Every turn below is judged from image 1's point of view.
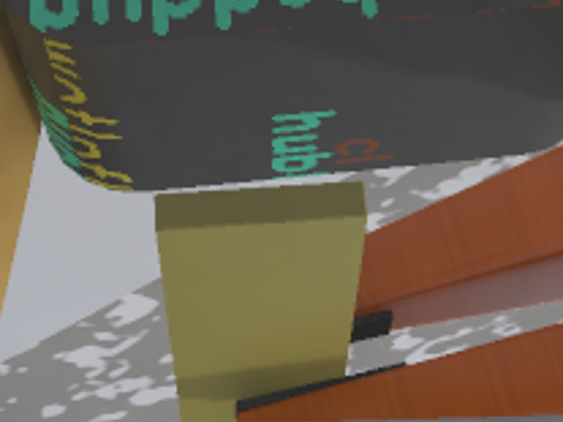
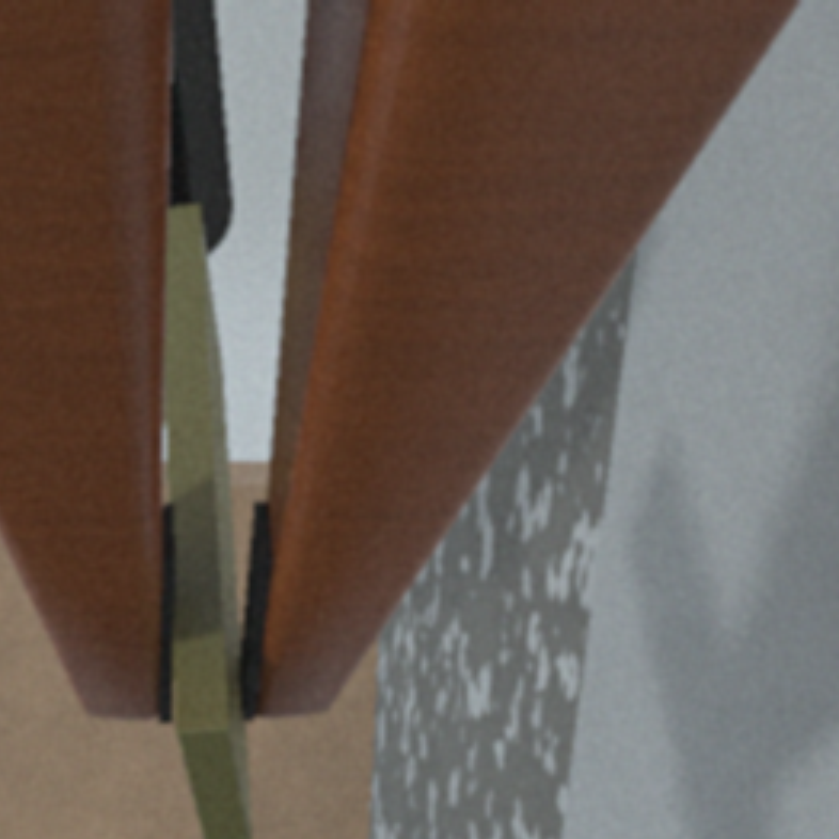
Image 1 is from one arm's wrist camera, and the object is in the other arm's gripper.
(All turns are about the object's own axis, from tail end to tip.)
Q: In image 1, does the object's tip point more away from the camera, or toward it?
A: toward
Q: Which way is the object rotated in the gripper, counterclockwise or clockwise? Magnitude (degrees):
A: clockwise, 9°
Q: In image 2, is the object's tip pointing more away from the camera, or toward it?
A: away
